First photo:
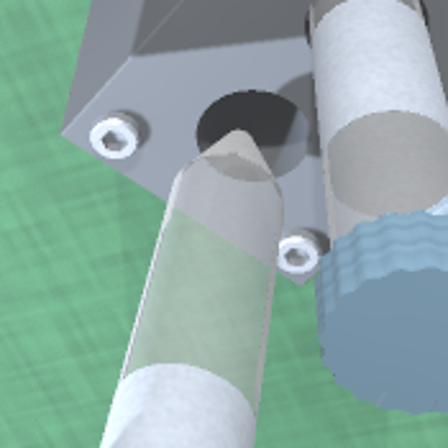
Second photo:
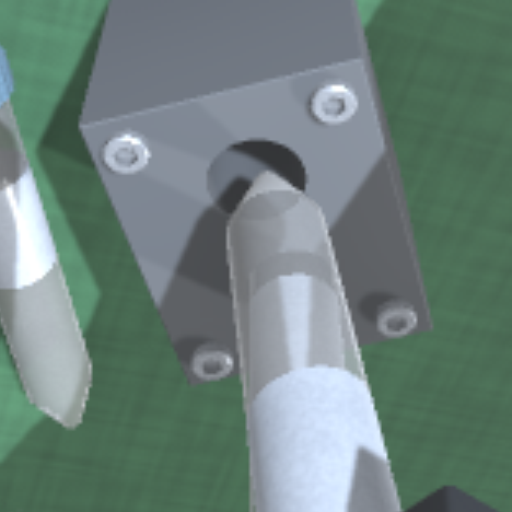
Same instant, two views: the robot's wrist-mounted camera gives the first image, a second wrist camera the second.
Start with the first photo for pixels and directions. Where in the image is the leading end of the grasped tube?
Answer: [239, 140]
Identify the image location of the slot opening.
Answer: [253, 137]
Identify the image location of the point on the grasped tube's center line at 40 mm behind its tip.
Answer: [192, 376]
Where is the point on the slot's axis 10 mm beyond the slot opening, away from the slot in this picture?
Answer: [253, 186]
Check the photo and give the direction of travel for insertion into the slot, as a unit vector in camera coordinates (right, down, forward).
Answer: [0.10, -0.48, 0.87]
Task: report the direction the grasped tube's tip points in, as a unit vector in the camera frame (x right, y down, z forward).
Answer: [0.21, -0.45, 0.87]
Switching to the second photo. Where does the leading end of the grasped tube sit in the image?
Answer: [266, 181]
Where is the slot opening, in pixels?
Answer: [256, 180]
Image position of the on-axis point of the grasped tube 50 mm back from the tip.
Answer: [317, 454]
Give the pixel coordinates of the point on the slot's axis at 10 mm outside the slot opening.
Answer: [257, 225]
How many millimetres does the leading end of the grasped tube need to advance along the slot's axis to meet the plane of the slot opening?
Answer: 2 mm
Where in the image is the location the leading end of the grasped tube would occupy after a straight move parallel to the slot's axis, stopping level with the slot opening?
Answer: [266, 174]
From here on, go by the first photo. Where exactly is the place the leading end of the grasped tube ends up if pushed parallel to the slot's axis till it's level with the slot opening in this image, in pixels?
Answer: [239, 133]
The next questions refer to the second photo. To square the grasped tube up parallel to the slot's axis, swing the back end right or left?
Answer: Left
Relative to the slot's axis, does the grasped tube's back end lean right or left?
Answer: Right
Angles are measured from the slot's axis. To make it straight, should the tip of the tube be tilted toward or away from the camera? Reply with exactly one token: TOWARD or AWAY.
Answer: TOWARD
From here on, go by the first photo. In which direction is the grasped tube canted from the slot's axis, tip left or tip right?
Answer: Right
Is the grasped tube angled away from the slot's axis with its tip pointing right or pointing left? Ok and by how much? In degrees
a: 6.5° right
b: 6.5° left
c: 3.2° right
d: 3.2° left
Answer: a
